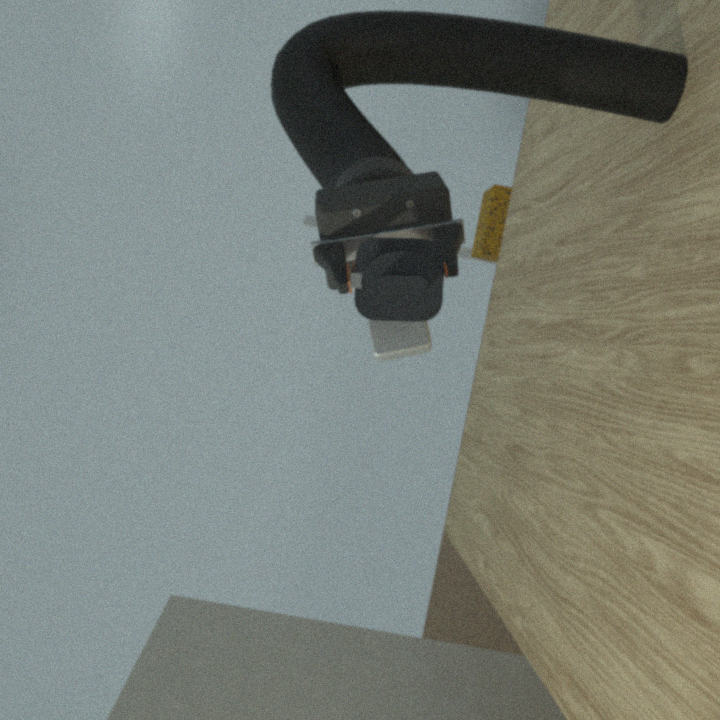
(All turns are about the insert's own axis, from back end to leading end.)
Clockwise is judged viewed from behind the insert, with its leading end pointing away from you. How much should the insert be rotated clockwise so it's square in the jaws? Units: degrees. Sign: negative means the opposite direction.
10
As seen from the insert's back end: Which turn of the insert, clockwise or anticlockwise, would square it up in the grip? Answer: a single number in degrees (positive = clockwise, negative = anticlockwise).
10
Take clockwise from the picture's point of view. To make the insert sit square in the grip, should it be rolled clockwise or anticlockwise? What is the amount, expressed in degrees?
10° anticlockwise
